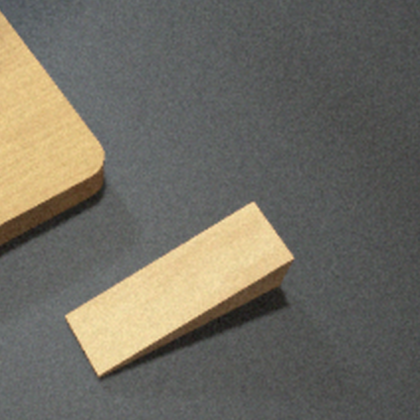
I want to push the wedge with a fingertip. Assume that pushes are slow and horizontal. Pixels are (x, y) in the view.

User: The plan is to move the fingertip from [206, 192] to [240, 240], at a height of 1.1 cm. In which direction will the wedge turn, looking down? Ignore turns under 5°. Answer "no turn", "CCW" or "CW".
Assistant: CW
